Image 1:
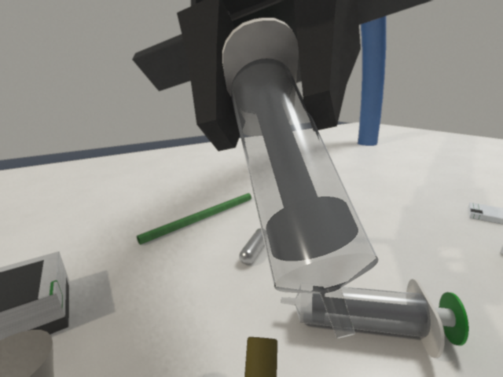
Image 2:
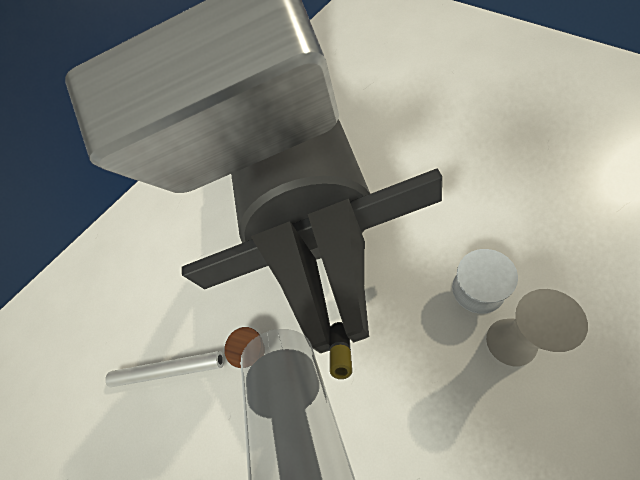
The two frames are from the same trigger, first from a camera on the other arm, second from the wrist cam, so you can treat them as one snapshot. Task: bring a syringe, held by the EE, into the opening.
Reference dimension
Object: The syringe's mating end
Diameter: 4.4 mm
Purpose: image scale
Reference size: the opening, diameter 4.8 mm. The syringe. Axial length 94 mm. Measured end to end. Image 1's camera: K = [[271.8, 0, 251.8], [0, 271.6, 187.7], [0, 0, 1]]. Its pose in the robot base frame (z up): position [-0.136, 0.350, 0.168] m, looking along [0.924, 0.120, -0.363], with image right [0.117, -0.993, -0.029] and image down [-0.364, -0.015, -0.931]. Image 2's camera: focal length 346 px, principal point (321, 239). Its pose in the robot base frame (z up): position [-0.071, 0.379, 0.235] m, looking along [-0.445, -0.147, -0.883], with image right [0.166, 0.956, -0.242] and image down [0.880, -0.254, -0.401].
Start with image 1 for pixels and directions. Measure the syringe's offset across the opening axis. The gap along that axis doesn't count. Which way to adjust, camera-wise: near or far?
Far.

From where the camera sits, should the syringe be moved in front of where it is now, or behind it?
behind

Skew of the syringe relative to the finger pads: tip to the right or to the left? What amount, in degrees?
Right, 15.4°

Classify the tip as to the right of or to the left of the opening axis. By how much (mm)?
Right, 18.1 mm

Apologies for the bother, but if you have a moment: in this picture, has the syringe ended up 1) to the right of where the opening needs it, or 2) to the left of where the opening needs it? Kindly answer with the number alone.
1

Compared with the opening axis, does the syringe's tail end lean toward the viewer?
No

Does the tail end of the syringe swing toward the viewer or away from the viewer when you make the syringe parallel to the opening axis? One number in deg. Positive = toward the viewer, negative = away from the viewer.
2.9

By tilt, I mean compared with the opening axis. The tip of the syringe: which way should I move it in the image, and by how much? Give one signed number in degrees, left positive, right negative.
15.2°
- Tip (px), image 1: (346, 336)
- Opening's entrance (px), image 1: (262, 337)
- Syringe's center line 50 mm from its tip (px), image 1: (281, 145)
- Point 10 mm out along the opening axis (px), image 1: (264, 298)
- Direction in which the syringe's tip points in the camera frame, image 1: [0.18, 0.80, -0.57]
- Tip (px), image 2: (272, 333)
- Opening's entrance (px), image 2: (341, 372)
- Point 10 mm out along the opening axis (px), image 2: (342, 395)
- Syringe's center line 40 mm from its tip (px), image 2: (294, 444)
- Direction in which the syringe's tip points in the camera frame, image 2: [-0.25, -0.42, 0.87]
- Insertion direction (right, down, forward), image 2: [0.02, -0.45, 0.89]
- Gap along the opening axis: 0.6 mm
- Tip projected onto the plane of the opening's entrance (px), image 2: (273, 332)
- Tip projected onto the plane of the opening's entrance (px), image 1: (346, 339)

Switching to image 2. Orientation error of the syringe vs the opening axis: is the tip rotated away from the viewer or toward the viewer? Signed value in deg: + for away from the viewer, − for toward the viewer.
2.2

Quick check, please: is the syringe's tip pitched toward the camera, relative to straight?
No

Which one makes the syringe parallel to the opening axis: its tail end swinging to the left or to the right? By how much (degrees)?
Left, 15.3°
